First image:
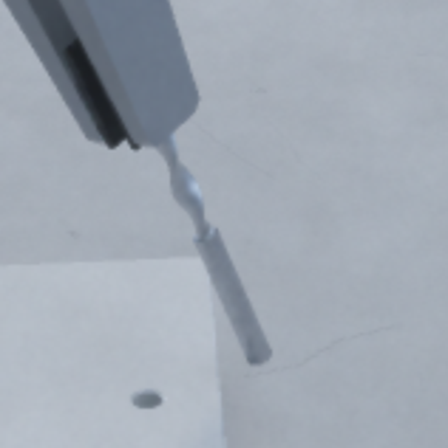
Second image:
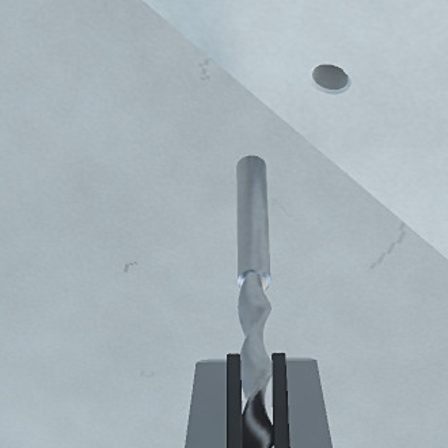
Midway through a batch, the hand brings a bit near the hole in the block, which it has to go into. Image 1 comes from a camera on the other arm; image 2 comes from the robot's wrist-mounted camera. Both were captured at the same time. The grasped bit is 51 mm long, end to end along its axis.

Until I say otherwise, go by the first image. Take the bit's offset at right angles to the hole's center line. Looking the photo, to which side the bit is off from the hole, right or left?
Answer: Right

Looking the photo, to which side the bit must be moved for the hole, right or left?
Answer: Left

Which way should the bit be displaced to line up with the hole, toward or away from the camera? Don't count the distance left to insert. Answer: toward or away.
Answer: toward

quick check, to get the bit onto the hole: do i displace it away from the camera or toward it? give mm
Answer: toward the camera, 5 mm

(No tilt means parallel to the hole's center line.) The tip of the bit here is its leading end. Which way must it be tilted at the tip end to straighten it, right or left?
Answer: left

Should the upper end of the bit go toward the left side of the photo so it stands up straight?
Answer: No
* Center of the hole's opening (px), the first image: (147, 398)
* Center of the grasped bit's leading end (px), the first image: (261, 359)
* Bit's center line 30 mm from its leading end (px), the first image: (185, 191)
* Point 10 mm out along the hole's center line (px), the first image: (144, 341)
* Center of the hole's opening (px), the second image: (329, 79)
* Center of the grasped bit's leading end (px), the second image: (251, 165)
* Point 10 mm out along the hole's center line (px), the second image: (311, 140)
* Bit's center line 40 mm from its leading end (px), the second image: (256, 388)
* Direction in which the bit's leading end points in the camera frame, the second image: [0.02, -0.63, 0.78]
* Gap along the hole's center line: 3 mm
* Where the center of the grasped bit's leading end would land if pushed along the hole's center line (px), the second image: (257, 145)
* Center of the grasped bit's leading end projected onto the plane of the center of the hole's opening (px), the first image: (261, 378)

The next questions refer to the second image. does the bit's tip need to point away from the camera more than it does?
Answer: no

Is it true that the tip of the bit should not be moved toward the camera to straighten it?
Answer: No

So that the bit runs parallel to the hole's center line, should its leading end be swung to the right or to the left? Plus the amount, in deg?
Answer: Right, 12 deg

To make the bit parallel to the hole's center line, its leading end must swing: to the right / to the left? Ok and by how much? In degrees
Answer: Right, 12 deg
